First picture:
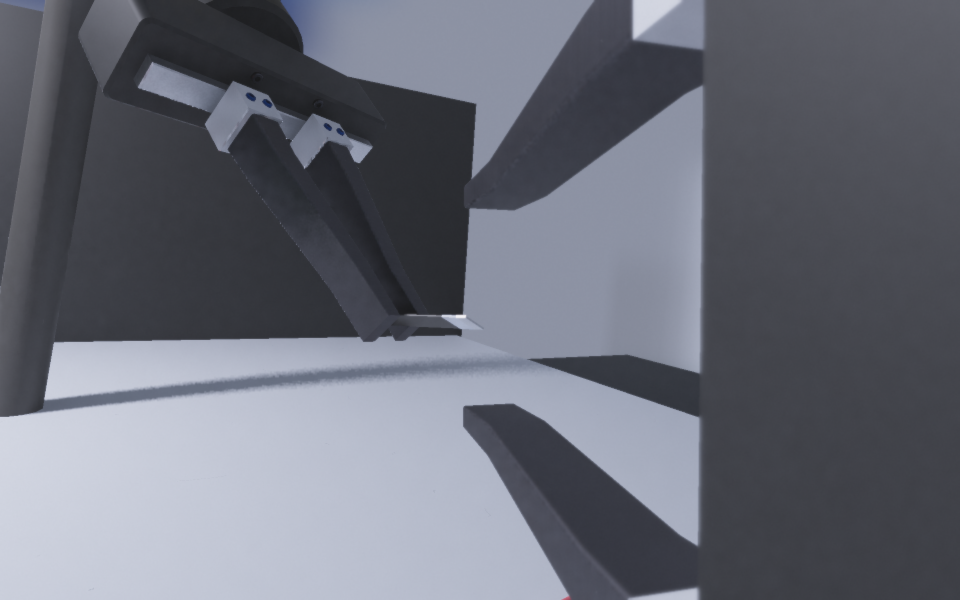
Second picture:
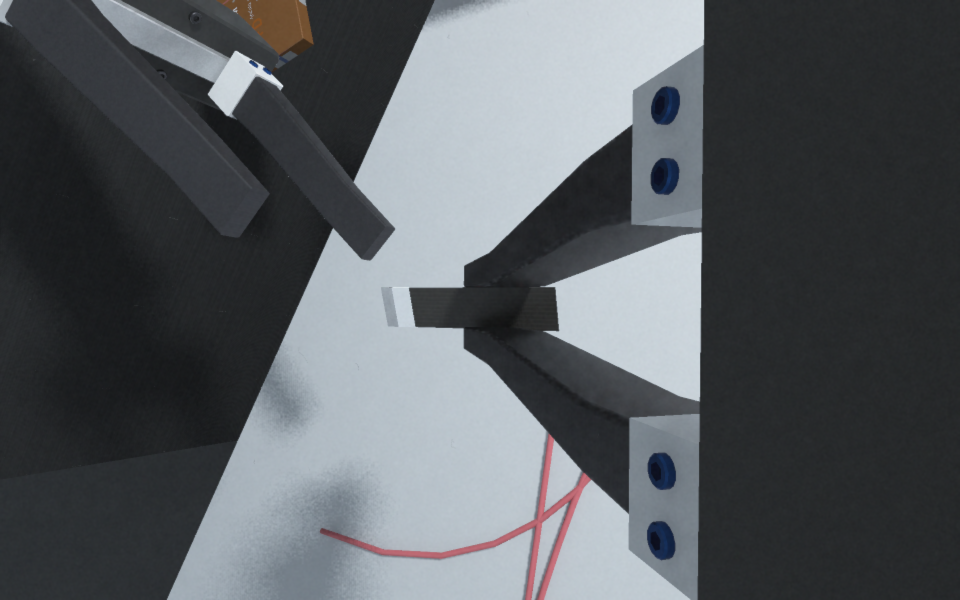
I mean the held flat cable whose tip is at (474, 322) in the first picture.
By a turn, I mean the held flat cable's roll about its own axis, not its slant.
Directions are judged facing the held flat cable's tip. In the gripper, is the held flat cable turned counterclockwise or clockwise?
clockwise
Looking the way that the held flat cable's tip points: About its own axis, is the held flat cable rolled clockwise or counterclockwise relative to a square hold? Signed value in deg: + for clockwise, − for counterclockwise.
-19.0
